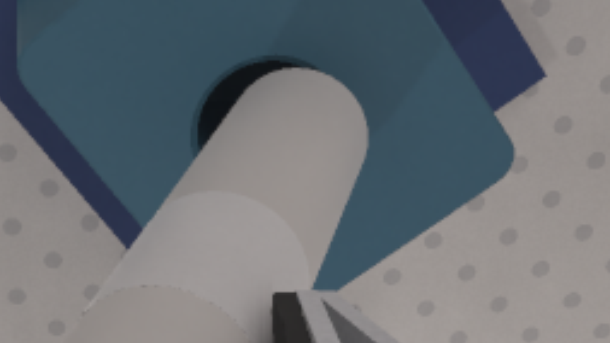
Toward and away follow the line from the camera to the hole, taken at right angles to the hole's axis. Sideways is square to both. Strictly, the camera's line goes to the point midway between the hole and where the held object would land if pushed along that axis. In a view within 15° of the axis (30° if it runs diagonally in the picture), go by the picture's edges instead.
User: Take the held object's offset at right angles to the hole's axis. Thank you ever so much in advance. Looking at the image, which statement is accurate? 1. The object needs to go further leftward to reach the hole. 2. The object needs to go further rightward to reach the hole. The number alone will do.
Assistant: 1
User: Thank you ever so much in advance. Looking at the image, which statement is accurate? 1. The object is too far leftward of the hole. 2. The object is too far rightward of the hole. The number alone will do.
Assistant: 2
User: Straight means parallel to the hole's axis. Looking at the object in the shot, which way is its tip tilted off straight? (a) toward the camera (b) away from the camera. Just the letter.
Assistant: b
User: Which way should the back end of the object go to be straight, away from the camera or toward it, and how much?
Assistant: Away from the camera, 11 degrees.
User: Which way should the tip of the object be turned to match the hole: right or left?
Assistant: Left
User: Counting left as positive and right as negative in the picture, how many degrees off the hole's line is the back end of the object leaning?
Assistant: 18°
